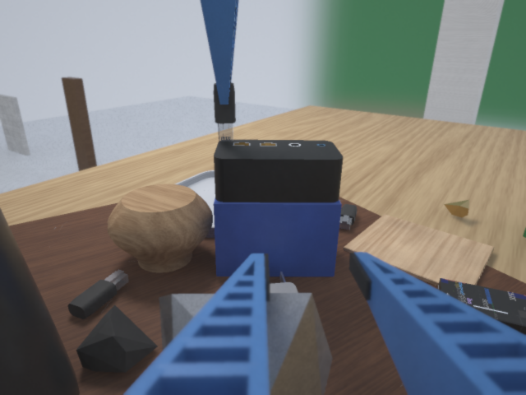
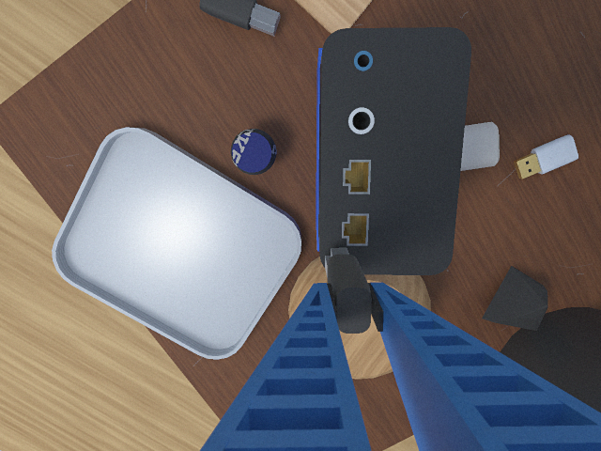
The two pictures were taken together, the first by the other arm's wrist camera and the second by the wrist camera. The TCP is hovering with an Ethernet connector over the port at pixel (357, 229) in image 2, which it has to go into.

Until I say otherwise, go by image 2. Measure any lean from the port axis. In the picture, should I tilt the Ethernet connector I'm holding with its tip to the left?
No

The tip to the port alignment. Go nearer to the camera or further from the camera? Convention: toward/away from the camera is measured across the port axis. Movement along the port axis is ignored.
nearer

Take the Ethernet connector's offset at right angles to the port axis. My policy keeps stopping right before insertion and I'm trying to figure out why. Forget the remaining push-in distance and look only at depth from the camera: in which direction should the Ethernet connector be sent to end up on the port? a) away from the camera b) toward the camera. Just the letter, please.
b

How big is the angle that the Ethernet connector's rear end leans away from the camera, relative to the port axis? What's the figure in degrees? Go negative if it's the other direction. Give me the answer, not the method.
+1

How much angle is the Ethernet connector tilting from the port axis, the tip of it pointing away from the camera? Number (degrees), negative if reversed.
-1
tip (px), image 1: (226, 140)
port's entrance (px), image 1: (241, 144)
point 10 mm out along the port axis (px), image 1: (241, 131)
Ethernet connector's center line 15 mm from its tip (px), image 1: (225, 121)
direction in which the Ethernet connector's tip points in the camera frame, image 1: [0.00, 0.91, 0.42]
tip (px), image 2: (338, 261)
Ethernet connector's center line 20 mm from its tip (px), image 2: (344, 279)
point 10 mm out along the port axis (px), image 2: (360, 236)
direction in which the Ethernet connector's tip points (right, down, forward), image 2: [-0.01, -0.24, 0.97]
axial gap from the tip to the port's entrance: 0.1 cm
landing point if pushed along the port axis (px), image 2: (338, 260)
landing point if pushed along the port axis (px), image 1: (226, 141)
